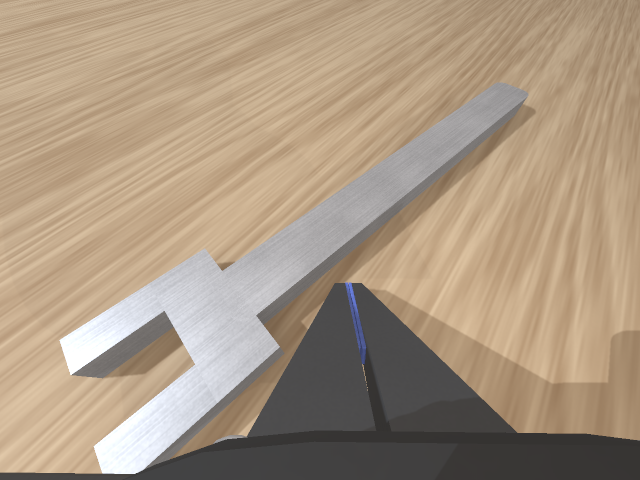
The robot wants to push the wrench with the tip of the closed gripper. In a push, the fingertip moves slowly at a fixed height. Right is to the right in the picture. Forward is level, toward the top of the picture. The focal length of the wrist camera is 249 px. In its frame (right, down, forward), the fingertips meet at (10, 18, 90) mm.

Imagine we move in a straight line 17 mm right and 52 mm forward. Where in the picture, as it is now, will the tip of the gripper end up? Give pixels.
(377, 185)

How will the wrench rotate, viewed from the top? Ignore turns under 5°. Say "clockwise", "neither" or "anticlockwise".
neither
